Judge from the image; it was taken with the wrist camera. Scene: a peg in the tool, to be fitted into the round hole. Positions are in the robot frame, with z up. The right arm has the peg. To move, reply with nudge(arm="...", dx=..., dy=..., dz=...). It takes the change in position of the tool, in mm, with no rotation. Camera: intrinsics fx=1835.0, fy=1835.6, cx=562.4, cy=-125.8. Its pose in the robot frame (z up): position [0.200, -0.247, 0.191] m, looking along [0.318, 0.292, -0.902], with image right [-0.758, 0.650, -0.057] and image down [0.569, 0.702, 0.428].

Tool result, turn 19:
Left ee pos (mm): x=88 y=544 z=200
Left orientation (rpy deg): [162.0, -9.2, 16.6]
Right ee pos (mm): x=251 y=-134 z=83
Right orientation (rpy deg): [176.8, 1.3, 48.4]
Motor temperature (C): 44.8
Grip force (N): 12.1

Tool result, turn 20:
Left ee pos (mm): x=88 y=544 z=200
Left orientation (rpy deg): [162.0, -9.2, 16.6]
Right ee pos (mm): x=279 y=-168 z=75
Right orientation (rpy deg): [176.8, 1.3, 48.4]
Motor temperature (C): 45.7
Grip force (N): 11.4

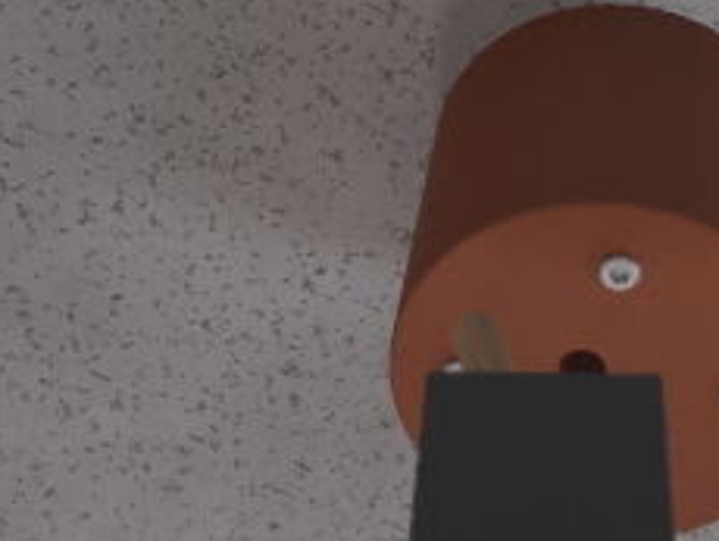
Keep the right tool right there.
nudge(arm="right", dx=0, dy=0, dz=0)
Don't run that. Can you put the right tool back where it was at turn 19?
nudge(arm="right", dx=-28, dy=34, dz=8)
